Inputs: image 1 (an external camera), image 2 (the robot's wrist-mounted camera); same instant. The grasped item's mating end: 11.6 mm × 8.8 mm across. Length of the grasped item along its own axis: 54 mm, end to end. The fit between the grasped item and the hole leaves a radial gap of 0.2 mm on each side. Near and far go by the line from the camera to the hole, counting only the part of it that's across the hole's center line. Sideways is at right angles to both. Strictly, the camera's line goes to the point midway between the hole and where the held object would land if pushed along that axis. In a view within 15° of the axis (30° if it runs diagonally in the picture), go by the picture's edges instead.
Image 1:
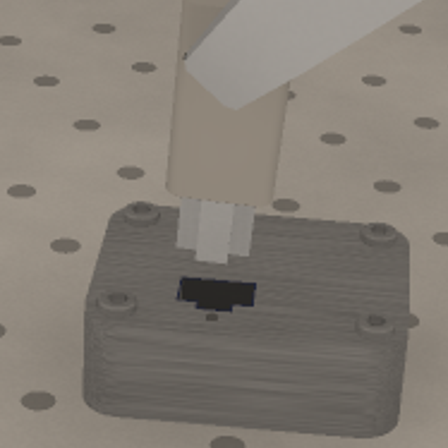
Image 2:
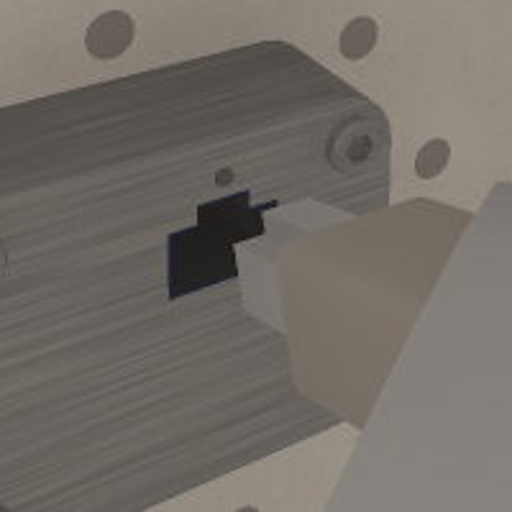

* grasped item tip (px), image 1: (214, 238)
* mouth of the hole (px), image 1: (216, 291)
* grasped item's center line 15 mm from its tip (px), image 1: (222, 172)
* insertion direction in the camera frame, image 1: [-0.08, 0.88, 0.47]
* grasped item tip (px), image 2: (292, 258)
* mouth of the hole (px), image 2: (223, 248)
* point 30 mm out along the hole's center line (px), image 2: (381, 401)
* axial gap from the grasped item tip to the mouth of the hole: 13.2 mm
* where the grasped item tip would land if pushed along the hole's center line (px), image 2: (228, 200)
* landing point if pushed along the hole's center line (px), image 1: (210, 308)
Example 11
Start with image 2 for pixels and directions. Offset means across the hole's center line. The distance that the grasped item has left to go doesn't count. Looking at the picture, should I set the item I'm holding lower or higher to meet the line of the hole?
lower
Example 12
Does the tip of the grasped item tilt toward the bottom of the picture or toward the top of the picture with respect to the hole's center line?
down
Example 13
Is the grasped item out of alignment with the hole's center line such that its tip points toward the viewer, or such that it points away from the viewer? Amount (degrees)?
away, 16°
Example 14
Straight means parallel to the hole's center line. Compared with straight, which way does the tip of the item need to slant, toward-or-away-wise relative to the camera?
Toward the camera
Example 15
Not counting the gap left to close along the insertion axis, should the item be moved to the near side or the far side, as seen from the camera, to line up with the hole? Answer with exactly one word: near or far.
far
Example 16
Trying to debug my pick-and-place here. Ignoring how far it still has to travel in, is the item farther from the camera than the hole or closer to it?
Closer
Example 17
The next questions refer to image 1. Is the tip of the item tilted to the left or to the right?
The tip is tilted to the left.
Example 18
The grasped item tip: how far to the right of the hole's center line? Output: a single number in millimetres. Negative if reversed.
-0.9
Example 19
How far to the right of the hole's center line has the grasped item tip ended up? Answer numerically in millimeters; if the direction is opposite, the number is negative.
-0.9
